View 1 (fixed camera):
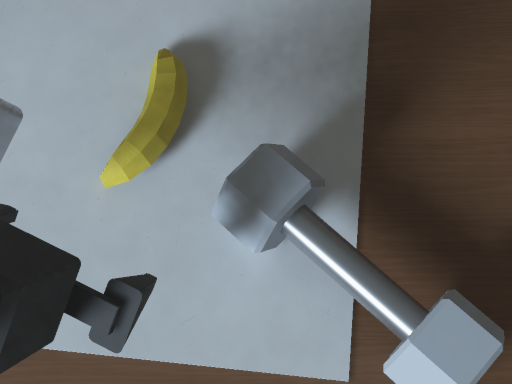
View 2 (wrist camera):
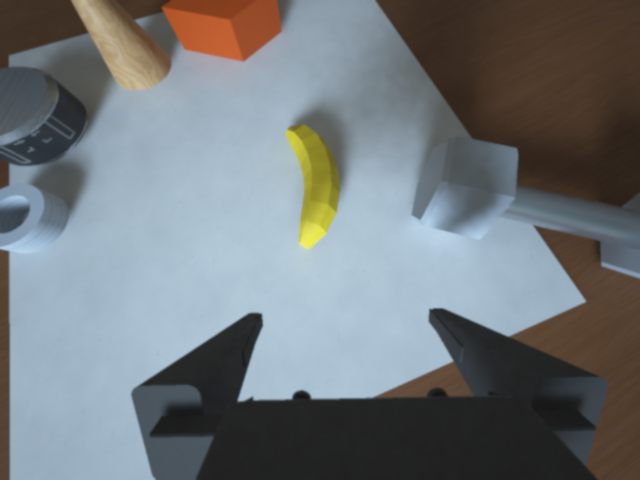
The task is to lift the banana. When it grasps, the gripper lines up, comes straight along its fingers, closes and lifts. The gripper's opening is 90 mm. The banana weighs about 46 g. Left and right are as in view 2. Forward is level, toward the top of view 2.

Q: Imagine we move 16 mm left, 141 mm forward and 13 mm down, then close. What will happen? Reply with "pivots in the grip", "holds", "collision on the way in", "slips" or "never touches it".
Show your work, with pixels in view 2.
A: Open fingertips: (258, 126) and (375, 121)
Their height above the table: 35 mm
Way in: clear.
Between the pads: nothing. They close 11 mm short of it.
Answer: never touches it
